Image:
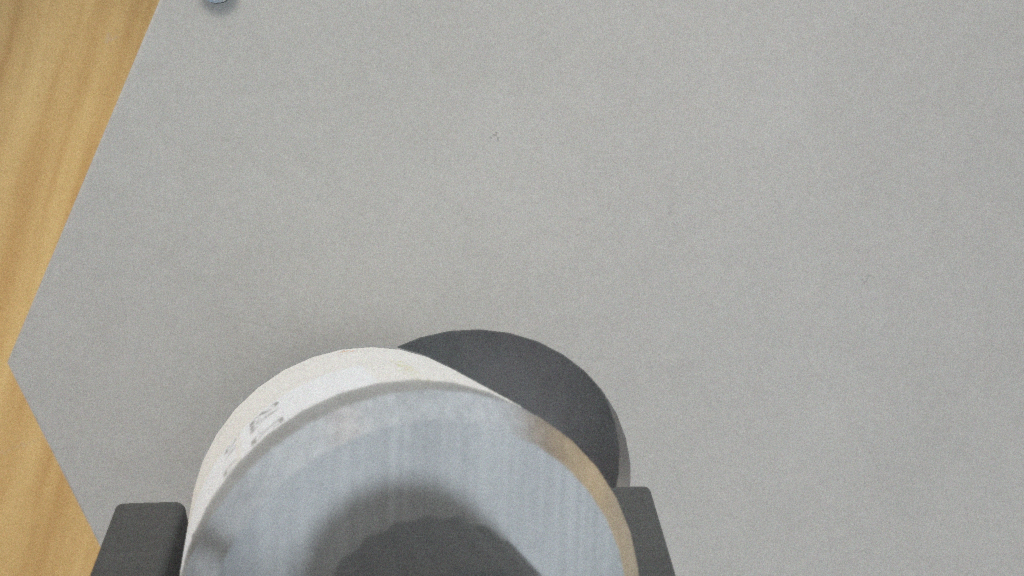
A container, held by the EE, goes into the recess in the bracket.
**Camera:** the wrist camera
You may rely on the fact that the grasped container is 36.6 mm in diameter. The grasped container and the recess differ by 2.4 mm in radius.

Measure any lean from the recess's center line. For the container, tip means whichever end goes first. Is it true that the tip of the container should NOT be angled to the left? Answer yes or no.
yes
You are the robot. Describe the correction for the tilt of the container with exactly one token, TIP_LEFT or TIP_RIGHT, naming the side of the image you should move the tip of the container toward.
TIP_RIGHT
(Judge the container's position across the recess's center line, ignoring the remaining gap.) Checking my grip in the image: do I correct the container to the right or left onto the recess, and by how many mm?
Right, 13.1 mm
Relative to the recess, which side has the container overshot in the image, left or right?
Left
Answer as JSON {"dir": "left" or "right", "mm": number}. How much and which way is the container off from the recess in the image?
{"dir": "left", "mm": 13.1}
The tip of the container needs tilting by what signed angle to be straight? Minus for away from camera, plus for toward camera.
+10°
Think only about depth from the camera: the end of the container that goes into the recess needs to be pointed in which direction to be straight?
Toward the camera
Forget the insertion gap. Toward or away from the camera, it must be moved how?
Away from the camera
